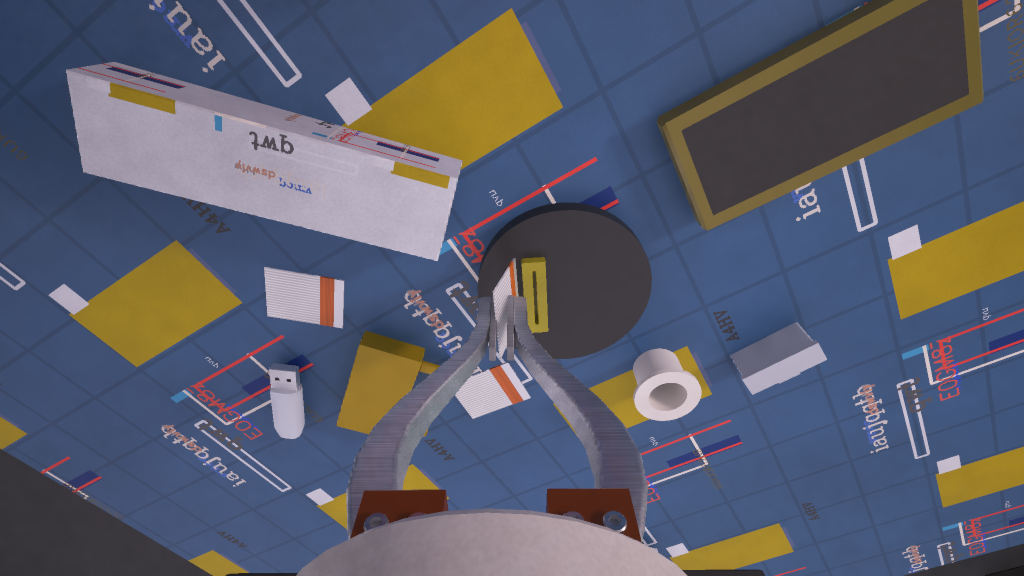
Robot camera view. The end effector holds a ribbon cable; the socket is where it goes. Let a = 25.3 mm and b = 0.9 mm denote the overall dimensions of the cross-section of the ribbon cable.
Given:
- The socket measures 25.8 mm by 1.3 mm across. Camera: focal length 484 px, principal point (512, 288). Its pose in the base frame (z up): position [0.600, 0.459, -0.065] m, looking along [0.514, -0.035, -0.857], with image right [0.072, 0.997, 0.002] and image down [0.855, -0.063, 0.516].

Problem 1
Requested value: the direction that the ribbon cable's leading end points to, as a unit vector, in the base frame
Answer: [0.15, 0.20, -0.97]
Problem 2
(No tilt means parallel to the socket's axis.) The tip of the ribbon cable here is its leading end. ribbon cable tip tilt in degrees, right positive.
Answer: 12
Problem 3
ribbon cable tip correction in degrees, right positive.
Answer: -12
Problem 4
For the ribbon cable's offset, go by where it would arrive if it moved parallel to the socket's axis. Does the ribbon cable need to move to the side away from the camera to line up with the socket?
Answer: Yes
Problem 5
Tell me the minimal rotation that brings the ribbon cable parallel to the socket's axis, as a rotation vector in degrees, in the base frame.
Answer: [-12, 8, 0]
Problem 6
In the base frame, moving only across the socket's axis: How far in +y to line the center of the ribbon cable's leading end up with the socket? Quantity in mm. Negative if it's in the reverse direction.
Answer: 7
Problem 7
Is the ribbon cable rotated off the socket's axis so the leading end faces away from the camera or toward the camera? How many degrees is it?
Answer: away, 8 deg
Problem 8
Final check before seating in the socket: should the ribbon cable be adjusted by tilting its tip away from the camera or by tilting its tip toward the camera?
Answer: It should be adjusted by tilting its tip 8° toward the camera.
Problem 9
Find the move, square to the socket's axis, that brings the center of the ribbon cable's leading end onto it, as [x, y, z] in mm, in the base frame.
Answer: [7.0, 7.2, 0.0]
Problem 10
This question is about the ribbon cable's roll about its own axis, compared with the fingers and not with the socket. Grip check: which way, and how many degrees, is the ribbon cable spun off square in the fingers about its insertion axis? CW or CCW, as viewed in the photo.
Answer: CCW 4°
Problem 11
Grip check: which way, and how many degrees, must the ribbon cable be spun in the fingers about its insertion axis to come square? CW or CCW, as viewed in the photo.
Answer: CW 4°
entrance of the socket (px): (535, 299)
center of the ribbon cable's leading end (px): (516, 288)
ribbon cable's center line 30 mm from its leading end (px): (499, 322)
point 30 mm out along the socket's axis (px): (539, 344)
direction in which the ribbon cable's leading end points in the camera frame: [0.21, -0.39, 0.90]
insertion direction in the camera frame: [0.00, -0.52, 0.86]
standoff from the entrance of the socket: 2 mm
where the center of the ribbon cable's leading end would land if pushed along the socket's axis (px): (516, 285)
